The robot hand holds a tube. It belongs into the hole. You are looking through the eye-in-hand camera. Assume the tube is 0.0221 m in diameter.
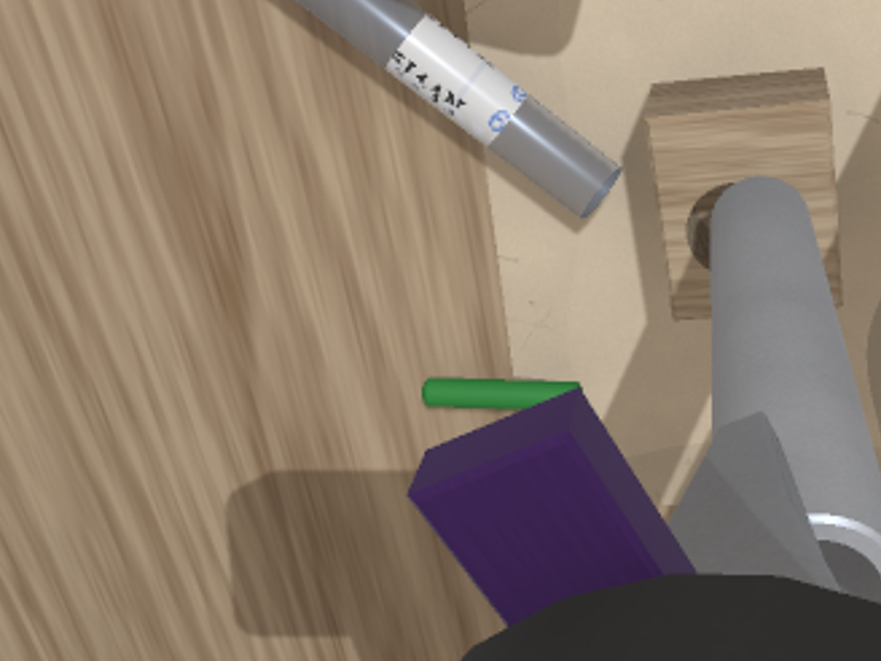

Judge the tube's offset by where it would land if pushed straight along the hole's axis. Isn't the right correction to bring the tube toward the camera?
No
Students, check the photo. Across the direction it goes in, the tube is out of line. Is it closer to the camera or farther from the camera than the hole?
Closer
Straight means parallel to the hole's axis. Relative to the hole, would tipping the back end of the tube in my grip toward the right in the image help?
No
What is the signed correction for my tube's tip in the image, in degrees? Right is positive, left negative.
2°
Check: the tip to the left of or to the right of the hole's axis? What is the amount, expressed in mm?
right, 4.8 mm
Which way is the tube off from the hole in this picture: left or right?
right
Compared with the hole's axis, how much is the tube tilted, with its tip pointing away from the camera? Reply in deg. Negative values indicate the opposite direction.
6
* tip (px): (760, 224)
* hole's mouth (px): (738, 231)
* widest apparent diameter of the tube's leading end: 100 px
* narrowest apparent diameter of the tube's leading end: 95 px
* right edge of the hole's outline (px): (791, 231)
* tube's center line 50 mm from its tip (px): (772, 310)
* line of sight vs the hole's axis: 24 deg
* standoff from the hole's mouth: 1.3 mm
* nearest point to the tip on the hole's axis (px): (738, 234)
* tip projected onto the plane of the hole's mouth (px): (760, 222)
